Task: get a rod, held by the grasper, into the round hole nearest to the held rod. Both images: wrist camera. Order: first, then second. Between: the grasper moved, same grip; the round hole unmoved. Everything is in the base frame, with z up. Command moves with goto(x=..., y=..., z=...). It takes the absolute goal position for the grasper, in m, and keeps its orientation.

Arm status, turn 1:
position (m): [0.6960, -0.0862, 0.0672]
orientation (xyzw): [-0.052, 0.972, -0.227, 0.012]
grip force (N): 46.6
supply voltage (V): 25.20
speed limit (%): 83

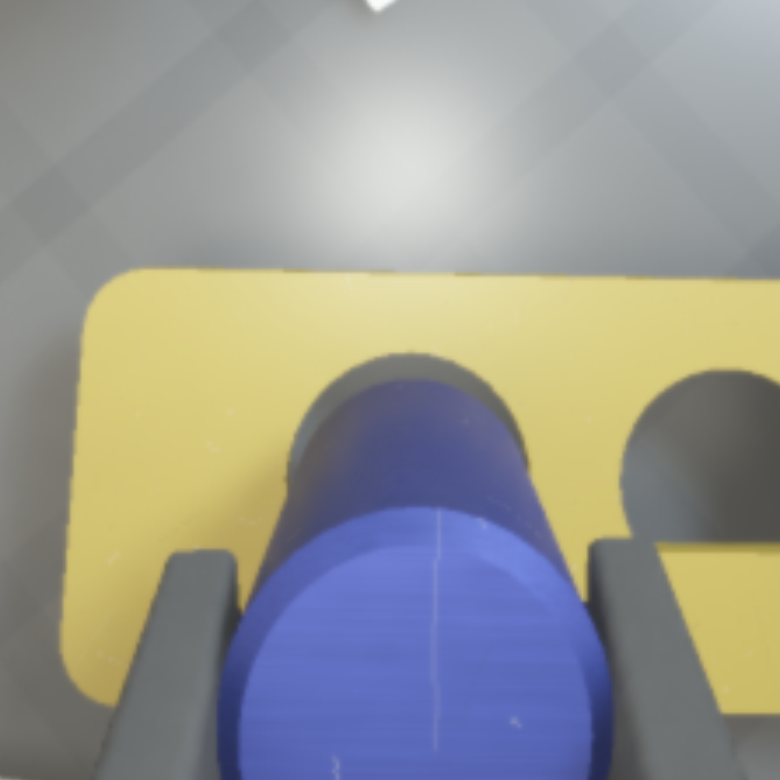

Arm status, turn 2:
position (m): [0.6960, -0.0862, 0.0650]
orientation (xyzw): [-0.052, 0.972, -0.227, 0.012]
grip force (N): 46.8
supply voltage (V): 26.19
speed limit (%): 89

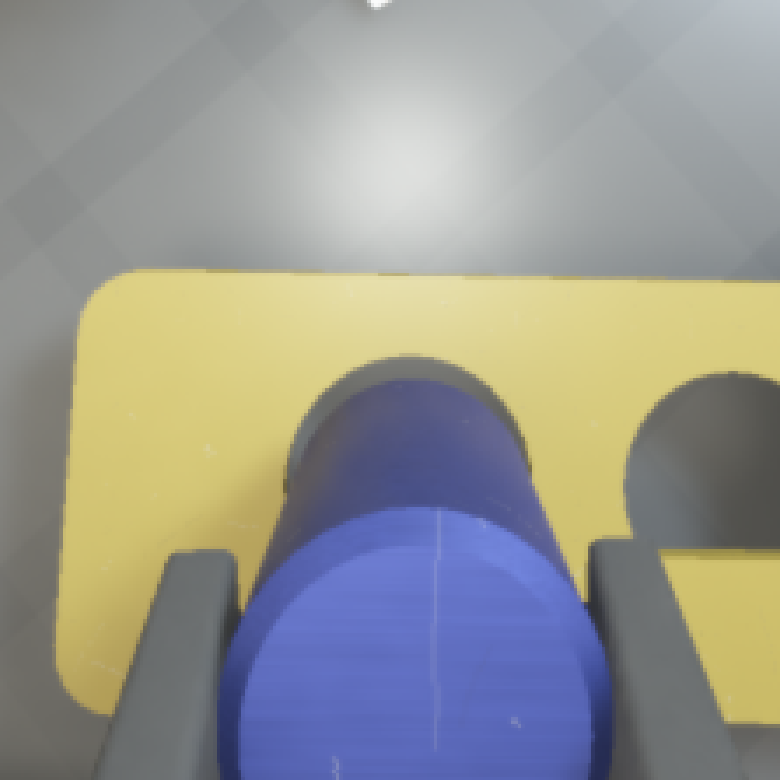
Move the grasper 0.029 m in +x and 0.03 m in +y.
goto(x=0.7250, y=-0.0562, z=0.0650)
